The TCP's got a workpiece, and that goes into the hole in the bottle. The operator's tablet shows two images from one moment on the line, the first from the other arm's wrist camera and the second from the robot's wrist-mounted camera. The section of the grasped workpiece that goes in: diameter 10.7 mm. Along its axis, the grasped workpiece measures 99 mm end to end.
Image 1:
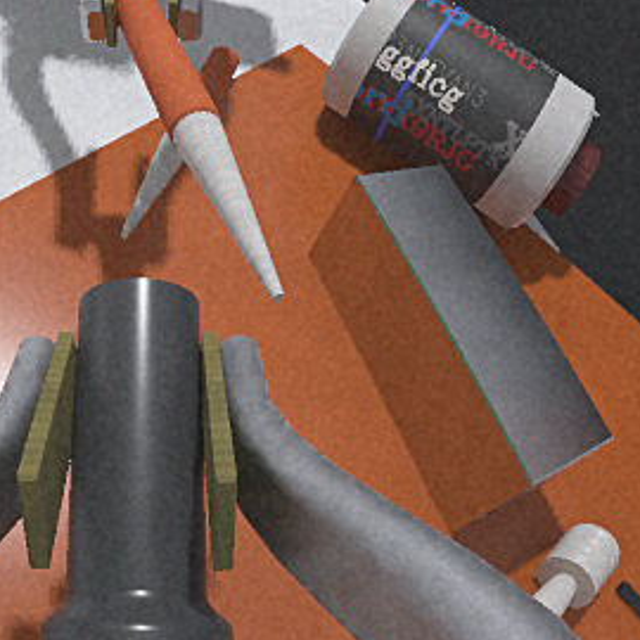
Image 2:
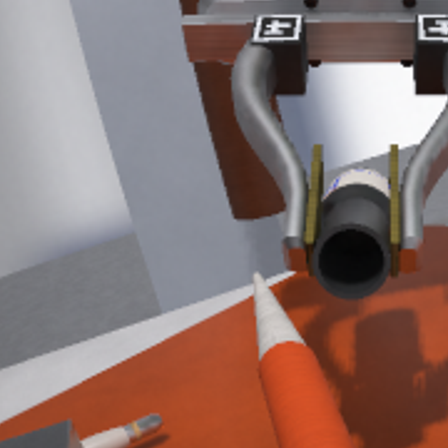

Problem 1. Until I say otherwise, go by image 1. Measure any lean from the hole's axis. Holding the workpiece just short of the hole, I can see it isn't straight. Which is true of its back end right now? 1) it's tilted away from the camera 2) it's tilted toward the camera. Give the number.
1

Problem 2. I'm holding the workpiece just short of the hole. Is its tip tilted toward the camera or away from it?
Toward the camera.

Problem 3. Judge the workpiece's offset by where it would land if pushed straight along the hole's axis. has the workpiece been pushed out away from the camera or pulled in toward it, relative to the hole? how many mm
pushed out away from the camera, 5 mm

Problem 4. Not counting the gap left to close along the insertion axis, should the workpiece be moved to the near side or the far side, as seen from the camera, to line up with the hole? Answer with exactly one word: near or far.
near

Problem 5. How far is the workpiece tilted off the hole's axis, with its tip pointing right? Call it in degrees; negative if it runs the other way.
16

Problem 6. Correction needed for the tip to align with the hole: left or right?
left

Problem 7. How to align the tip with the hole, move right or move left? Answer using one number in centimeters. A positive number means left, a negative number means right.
2.3
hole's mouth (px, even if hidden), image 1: x=139, y=307
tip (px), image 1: x=278, y=297
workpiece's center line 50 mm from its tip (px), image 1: x=190, y=117
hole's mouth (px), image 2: x=351, y=261
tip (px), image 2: x=256, y=276
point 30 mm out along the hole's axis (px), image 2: x=346, y=292
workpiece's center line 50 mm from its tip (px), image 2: x=291, y=378
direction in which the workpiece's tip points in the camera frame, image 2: [-0.27, -0.33, 0.90]
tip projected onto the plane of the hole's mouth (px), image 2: x=258, y=274
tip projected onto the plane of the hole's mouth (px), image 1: x=279, y=313

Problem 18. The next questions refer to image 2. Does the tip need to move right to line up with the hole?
yes
